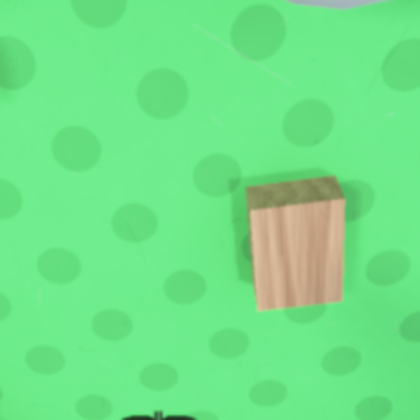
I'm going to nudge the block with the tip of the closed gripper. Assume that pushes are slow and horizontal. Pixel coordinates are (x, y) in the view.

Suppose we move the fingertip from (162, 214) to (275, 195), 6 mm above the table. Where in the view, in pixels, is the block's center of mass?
(295, 245)

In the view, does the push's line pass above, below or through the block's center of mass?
Above it

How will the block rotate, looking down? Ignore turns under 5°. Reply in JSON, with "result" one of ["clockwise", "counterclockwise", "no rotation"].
{"result": "clockwise"}
